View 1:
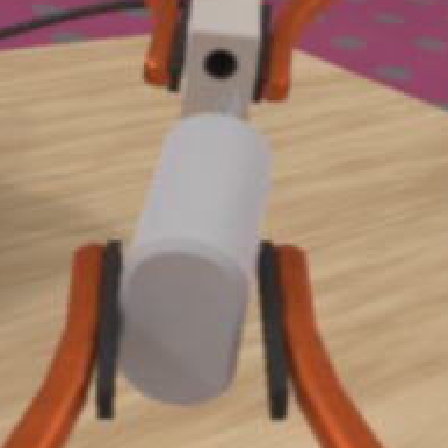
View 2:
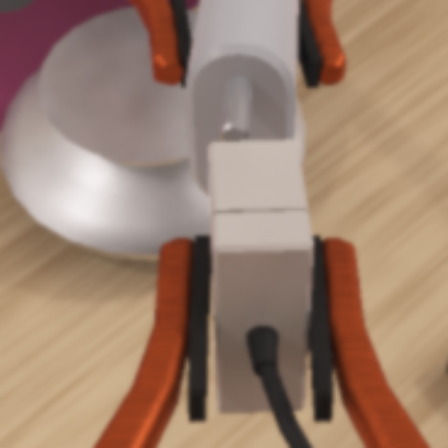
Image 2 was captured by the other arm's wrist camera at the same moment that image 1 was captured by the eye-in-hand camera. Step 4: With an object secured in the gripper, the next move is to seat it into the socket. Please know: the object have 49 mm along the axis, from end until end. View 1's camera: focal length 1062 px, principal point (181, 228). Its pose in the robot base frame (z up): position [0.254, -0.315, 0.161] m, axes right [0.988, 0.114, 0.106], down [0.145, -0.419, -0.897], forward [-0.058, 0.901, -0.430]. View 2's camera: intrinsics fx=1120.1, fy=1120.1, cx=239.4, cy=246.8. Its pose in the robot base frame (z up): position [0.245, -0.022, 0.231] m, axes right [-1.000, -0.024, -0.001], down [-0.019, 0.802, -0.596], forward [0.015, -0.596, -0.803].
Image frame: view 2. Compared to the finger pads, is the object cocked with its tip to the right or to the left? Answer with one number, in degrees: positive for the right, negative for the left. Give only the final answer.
-10
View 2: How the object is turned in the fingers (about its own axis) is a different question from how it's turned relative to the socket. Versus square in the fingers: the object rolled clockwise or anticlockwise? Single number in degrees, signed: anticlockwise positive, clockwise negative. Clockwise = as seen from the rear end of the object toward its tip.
-5
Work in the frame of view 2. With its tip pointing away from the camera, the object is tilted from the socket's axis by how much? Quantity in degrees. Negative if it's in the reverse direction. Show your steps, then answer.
Tip at (235, 186)
30 mm back along its center line: (245, 87)
If it were straight, that would be at (227, 86)
The difference has a component of 1.9 px further from the camera
At about 4.77 px/mm, that's 1.9 / 4.77 = 0.4 mm
Its rear end leans asin(0.4 / 30) = 1° that way, so its tip points nearer to the camera
Final answer: -1
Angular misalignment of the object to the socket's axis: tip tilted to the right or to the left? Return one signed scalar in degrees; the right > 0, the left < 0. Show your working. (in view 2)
Tip at (235, 186)
30 mm back along its center line: (245, 87)
If it were straight, that would be at (227, 86)
The difference has a component of 17.1 px to the right
At about 5.56 px/mm, that's 17.1 / 5.56 = 3.1 mm
Its rear end leans asin(3.1 / 30) = 6° that way, so its tip points to the left
Final answer: -6
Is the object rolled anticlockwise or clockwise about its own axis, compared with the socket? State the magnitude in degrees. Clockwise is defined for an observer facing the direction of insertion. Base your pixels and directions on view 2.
Clockwise, 1 degree
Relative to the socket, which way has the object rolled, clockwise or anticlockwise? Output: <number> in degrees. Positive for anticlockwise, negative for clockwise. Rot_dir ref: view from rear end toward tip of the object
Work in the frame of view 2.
-1
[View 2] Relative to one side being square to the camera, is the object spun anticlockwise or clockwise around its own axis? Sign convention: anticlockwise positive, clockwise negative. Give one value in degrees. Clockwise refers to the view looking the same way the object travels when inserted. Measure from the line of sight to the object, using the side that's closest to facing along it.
-6
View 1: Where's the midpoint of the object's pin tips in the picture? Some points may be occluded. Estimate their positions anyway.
(225, 143)
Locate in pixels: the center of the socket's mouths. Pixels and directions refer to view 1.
(215, 109)
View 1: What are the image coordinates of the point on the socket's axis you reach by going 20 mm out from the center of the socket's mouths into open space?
(210, 171)
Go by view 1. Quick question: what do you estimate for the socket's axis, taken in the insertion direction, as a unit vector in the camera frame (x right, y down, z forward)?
[0.07, -0.62, 0.78]
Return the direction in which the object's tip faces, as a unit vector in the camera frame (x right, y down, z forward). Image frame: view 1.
[0.17, -0.61, 0.77]
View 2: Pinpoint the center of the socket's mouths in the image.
(252, 226)
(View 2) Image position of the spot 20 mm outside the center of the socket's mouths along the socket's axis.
(245, 150)
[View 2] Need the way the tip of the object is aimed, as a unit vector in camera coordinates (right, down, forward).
[-0.06, 0.64, -0.77]
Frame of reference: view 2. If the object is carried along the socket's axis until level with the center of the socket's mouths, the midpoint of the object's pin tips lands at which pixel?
(237, 227)
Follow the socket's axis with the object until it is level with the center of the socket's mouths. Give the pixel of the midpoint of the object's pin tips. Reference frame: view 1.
(227, 111)
